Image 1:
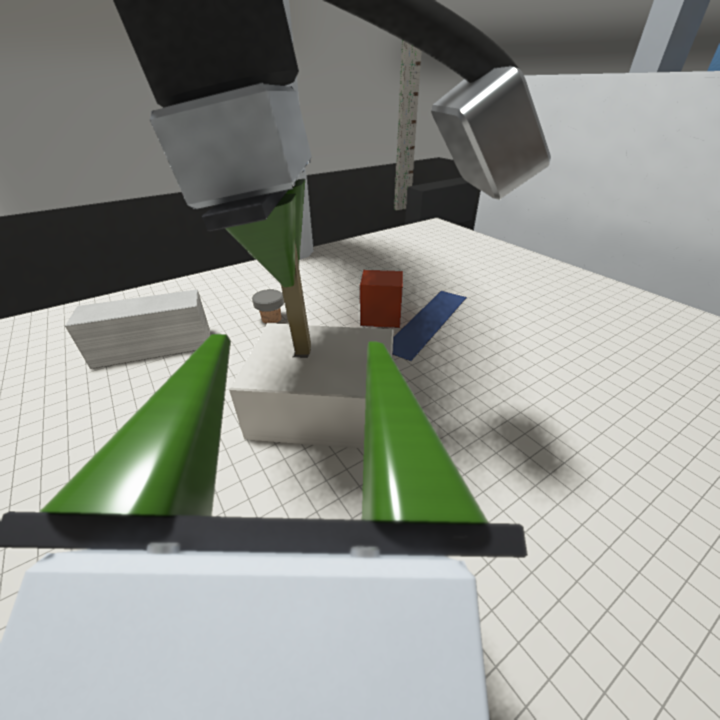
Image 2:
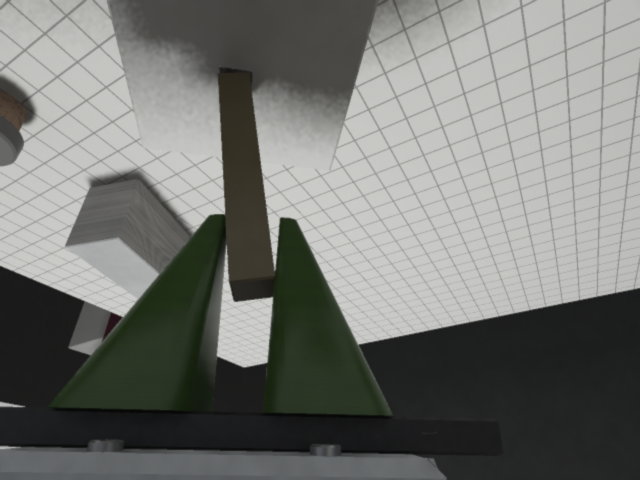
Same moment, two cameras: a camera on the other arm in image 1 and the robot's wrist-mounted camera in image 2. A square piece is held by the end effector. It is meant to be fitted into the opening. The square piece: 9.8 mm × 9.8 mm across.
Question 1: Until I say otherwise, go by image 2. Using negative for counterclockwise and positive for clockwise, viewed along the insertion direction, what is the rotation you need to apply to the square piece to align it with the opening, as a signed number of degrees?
+6°

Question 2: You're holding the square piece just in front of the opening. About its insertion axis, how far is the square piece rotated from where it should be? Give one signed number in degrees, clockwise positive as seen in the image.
-6°

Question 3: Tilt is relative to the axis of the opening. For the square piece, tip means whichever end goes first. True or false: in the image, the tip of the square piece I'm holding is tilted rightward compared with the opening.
False

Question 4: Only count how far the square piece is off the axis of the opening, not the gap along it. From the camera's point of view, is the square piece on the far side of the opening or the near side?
The near side

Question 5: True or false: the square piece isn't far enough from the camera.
True

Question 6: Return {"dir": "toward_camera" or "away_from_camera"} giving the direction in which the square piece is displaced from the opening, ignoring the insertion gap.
{"dir": "toward_camera"}
